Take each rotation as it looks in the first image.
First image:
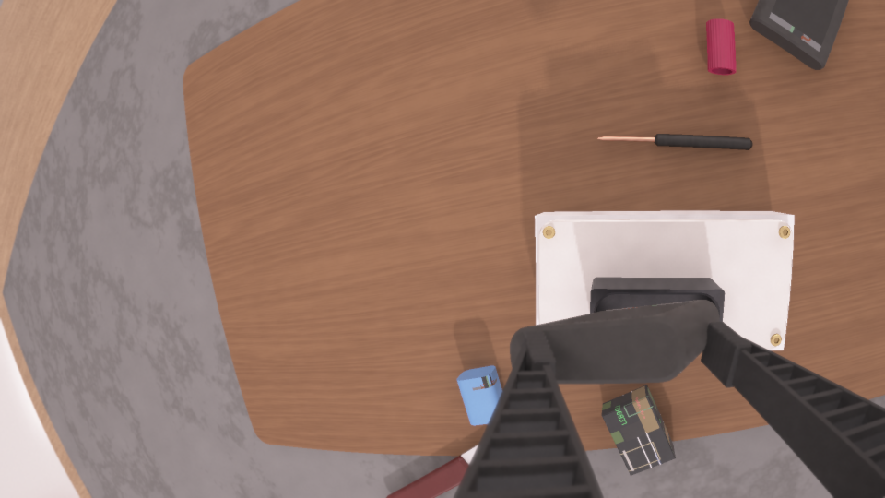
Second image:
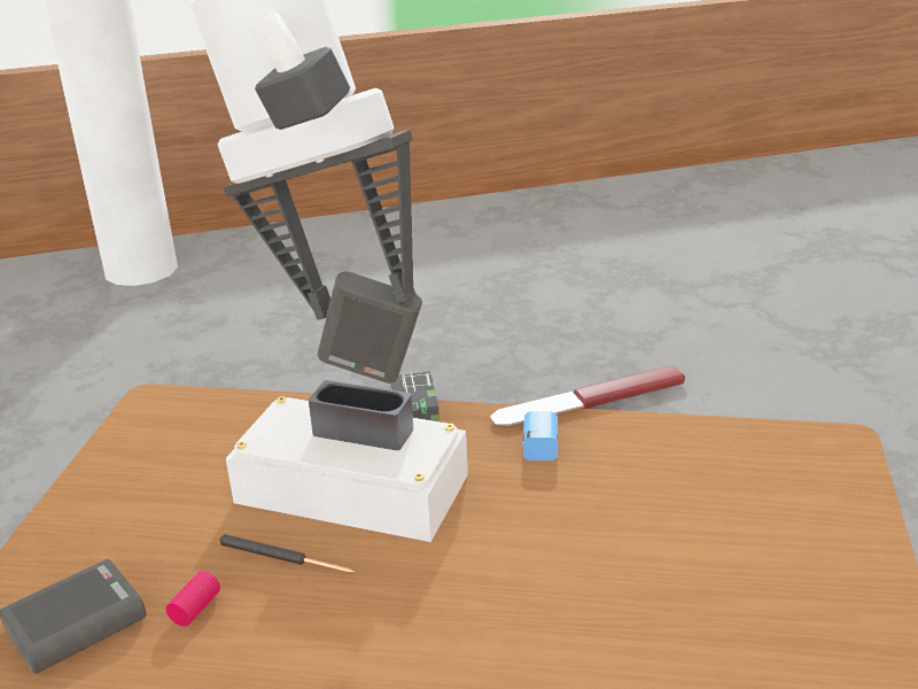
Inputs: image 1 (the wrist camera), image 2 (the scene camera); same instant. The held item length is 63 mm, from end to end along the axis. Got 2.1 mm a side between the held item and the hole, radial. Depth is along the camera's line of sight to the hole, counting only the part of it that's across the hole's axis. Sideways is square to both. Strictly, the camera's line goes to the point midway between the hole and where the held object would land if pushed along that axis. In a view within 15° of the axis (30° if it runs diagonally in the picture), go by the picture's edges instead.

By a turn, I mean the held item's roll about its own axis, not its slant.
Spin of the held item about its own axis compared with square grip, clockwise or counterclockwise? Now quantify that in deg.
7° counterclockwise
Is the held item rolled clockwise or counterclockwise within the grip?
counterclockwise
